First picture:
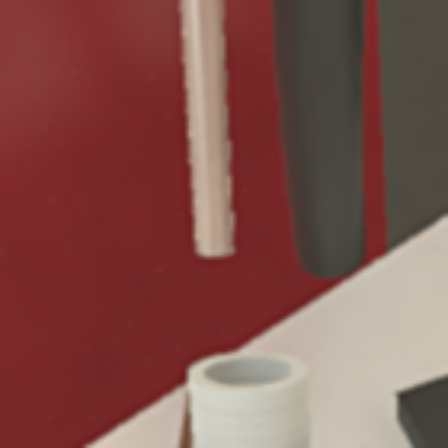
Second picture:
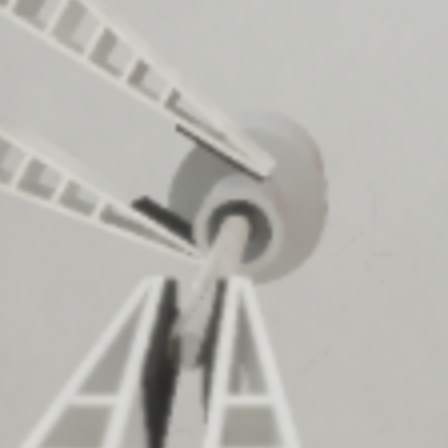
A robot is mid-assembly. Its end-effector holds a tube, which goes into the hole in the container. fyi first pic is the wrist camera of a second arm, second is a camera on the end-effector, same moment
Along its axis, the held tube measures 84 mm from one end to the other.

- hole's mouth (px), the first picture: (248, 370)
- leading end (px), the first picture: (214, 252)
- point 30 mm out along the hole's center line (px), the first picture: (239, 182)
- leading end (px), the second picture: (236, 228)
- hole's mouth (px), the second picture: (238, 232)
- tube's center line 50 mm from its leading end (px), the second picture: (212, 286)
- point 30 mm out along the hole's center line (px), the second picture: (227, 259)
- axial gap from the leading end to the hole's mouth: 19.8 mm
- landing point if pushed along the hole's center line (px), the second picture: (242, 213)
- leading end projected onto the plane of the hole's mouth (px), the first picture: (222, 373)
